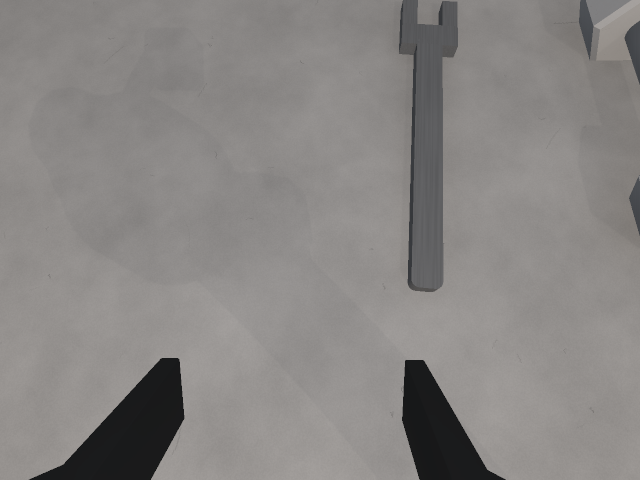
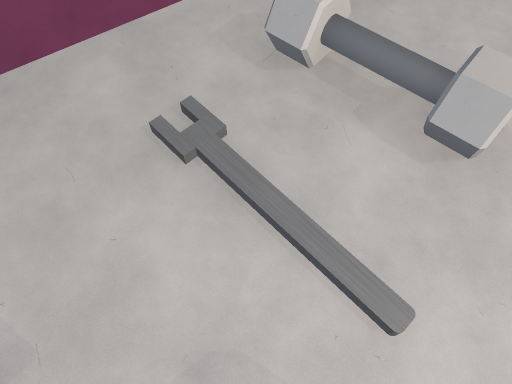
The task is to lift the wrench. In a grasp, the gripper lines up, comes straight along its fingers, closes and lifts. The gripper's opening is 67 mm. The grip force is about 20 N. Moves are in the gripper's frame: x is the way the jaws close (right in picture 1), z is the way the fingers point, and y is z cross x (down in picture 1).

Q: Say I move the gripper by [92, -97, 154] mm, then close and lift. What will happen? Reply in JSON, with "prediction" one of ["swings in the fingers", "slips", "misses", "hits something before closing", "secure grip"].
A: {"prediction": "secure grip"}

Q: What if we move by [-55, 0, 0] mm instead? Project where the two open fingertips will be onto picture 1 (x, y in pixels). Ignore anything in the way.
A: [2, 387] and [220, 389]

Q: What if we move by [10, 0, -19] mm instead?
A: [194, 435] and [461, 438]

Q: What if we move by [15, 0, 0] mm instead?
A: [230, 389] and [452, 391]

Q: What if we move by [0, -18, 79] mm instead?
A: [238, 262] and [373, 263]

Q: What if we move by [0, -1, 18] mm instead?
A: [200, 355] and [393, 357]
